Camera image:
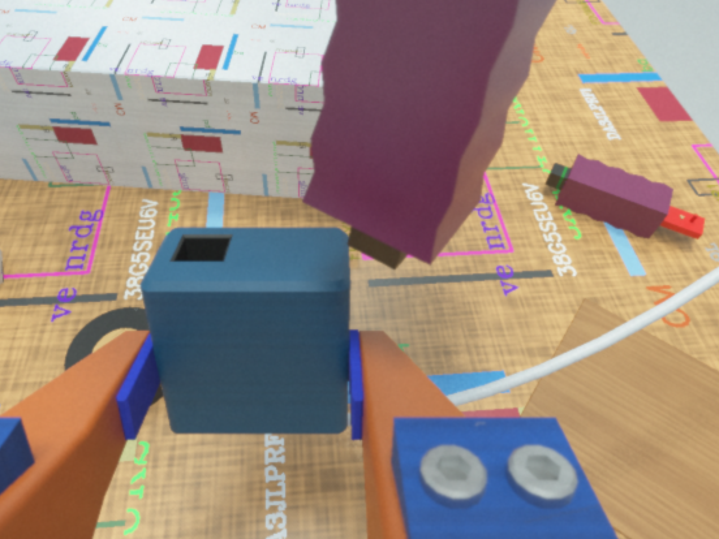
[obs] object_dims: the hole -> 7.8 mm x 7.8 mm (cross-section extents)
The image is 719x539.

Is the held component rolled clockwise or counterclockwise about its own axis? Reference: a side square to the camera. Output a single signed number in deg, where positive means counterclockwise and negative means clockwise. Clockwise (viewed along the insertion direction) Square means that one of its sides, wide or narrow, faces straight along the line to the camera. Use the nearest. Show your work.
Across its tip, its midline runs from (360, 233) to (407, 257)
Square to the camera, that would run from (357, 238) to (410, 252)
So it's rolled about 19° clockwise
So: -19
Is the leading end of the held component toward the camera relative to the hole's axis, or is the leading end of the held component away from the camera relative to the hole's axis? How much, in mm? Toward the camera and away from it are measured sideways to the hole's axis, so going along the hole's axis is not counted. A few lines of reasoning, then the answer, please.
Tip at (383, 245), hole at (202, 247)
Gap along the axis ≈ 7.6 mm
Pushed straight in, it lands at (380, 290)
Its miss has a component of 52.4 px toward the camera
Scale that way ≈ 3.55 px/mm
Offset = 52.4 / 3.55 = 14.8 mm
So: toward, 14.8 mm
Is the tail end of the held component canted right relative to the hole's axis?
yes
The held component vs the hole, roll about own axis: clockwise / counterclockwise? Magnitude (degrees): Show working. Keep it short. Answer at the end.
Across its tip, its midline runs from (360, 233) to (407, 257)
Matched to the hole, that would run from (356, 241) to (410, 248)
So it's rolled about 32° clockwise
So: clockwise, 32 deg
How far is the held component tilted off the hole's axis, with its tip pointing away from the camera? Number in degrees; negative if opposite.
10
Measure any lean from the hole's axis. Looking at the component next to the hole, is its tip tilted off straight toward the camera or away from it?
Its tip is tilted off away from the camera.
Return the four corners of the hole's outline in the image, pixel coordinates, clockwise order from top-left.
(184, 235), (230, 235), (222, 260), (172, 260)
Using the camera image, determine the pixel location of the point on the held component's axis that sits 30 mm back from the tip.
(442, 24)
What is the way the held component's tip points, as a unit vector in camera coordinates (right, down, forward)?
[-0.14, 0.77, 0.62]
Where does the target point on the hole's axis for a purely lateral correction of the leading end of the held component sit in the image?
(196, 205)
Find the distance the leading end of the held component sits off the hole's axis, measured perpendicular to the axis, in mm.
30.7 mm
